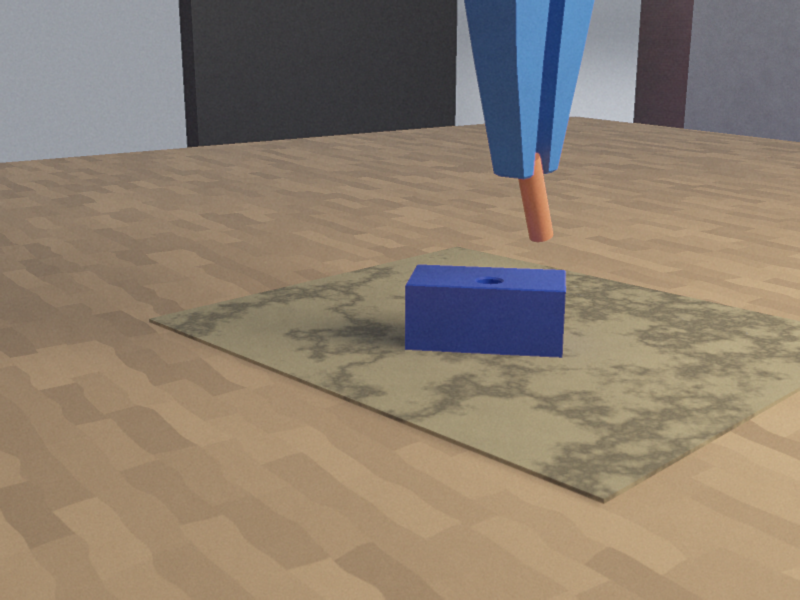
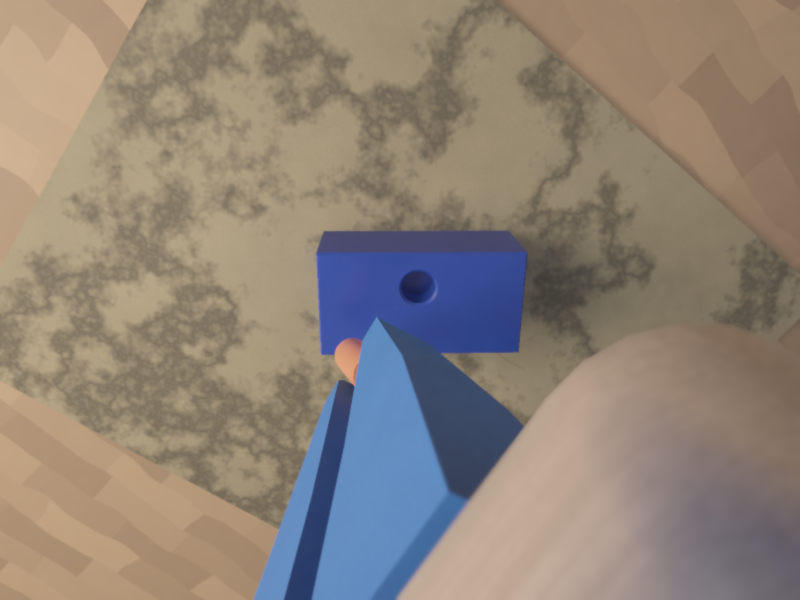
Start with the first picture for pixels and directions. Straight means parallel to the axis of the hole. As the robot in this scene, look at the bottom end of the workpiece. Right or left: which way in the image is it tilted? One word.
right
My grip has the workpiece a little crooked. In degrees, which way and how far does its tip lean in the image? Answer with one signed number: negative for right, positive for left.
-11°
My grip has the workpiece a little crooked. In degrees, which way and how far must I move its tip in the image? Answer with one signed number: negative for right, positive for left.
11°
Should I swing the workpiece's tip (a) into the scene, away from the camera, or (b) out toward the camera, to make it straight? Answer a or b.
b
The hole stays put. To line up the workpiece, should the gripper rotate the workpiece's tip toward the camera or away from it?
Rotate the tip 18° toward the camera.
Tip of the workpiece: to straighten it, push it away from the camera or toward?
Toward
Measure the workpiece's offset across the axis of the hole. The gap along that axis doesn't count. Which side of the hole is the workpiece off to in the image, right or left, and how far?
Right, 23.7 mm
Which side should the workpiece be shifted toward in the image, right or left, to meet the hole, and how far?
Left, 23.7 mm
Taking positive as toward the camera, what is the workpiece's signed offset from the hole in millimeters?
-16.2 mm
